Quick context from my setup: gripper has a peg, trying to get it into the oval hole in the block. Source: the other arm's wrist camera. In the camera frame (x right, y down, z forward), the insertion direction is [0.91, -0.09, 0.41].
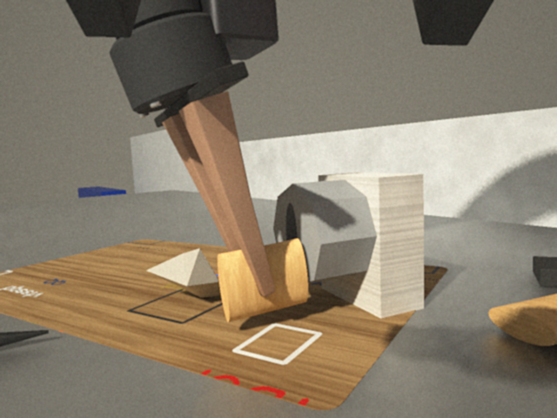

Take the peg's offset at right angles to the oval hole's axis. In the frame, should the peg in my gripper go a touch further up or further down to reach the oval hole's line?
up

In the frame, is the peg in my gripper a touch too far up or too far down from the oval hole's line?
down

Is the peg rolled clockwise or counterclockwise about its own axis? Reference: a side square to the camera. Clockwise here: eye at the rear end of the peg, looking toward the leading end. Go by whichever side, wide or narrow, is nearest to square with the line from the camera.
Clockwise

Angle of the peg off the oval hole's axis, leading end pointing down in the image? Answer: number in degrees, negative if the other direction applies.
-3

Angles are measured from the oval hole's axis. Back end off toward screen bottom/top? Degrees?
Toward screen bottom, 3°

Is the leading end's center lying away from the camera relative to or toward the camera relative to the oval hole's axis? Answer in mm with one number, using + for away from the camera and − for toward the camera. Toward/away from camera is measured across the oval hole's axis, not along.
-11

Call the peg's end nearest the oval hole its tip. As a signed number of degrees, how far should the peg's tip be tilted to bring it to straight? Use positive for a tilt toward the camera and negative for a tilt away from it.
-2°

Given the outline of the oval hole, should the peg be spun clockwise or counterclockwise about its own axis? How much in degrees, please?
Clockwise, 2°

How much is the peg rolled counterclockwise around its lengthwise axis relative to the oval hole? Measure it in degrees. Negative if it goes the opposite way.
2

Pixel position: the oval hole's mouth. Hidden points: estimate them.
(291, 234)

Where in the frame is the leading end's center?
(301, 270)

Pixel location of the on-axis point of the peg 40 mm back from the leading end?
(236, 285)

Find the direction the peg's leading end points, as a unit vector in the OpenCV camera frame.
[0.91, -0.15, 0.38]

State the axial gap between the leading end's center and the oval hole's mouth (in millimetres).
3 mm

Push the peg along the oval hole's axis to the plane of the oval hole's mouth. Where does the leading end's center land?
(305, 269)

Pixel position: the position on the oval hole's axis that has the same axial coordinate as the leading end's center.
(287, 234)

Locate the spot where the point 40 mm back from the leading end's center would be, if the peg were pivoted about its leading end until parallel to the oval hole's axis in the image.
(236, 281)

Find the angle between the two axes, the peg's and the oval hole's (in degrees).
4°
